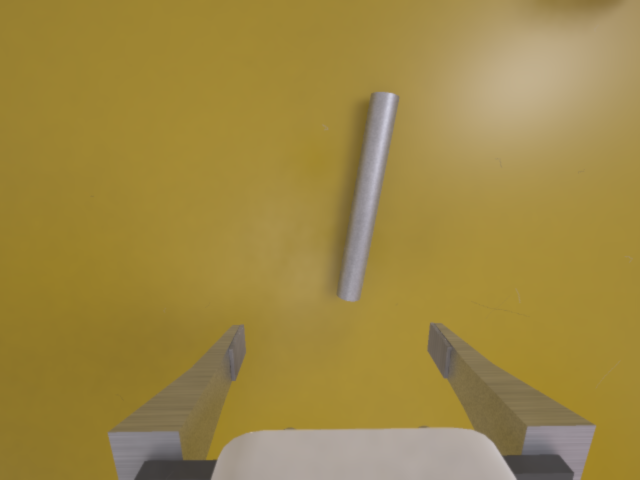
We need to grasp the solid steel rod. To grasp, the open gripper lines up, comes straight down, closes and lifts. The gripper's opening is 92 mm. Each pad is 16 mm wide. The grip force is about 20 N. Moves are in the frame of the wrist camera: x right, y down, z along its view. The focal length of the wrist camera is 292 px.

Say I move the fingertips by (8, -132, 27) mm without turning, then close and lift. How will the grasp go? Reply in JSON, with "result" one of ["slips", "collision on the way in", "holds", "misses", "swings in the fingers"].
{"result": "holds"}

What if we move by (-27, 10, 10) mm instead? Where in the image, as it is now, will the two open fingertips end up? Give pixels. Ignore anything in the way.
(199, 349) and (370, 348)

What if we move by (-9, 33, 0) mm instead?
(228, 403) and (411, 401)

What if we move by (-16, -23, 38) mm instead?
(234, 281) and (380, 280)
